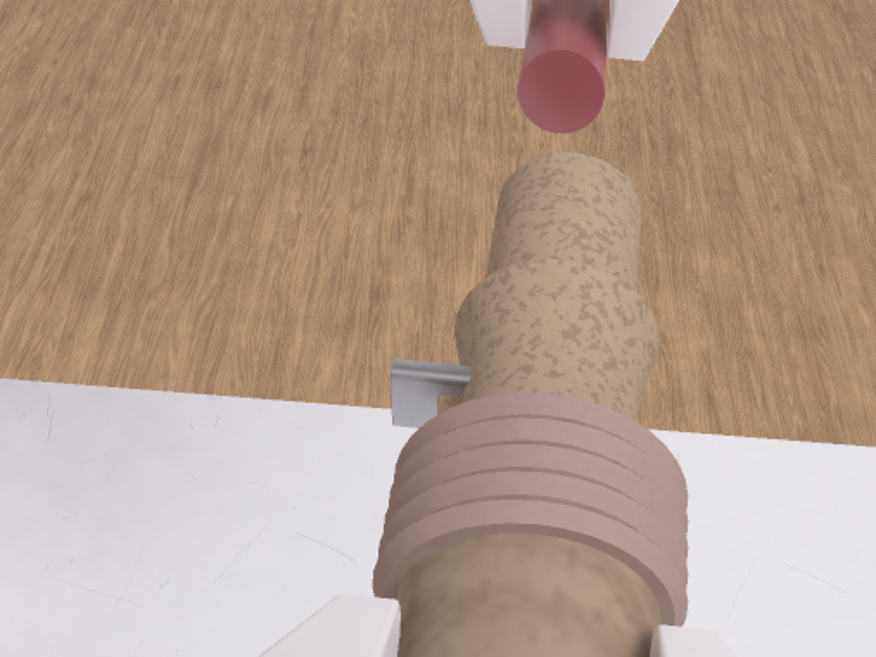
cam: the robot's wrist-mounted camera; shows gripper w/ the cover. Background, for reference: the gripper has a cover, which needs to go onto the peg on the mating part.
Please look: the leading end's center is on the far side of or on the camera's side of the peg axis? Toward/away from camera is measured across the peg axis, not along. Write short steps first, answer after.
Leading end at (569,213), peg at (560,92)
Gap along the axis ≈ 19.8 mm
Pushed straight on, it lands at (577,131)
Its miss has a component of 36.3 px away from the camera
Scale that way ≈ 7.73 px/mm
Offset = 36.3 / 7.73 = 4.7 mm
So: far side
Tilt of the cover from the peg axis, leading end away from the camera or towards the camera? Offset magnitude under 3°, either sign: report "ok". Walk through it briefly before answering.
If it were straight, the cover would be seen about 30° from end-on
It's seen about 37° from end-on
Its tail end leans 37 - 30 = 7° away from the camera, so its leading end points towards the camera
So: towards
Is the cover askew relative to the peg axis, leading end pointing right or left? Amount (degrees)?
0°
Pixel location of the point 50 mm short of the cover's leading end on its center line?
(532,569)
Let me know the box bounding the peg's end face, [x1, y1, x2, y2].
[517, 50, 604, 133]
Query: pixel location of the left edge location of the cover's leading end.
(497,204)
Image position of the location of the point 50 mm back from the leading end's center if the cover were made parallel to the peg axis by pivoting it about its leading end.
(540,523)
